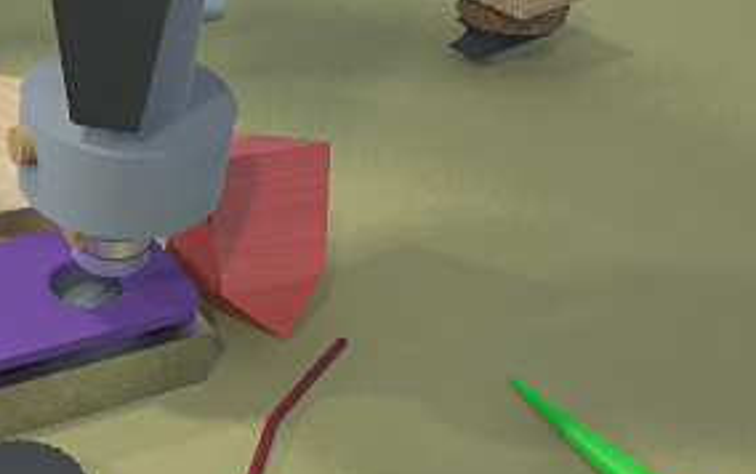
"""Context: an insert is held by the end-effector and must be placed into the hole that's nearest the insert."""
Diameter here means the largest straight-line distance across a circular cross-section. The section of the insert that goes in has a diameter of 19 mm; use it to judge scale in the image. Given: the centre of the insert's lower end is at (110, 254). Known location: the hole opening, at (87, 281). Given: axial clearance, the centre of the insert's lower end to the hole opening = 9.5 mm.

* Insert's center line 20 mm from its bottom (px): (118, 187)
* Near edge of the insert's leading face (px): (108, 277)
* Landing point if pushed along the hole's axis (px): (108, 285)
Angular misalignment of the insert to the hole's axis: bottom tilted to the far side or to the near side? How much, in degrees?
2.5 degrees to the far side
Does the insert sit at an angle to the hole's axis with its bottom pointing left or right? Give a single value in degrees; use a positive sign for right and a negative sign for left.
-2.3
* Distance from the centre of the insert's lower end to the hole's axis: 5 mm
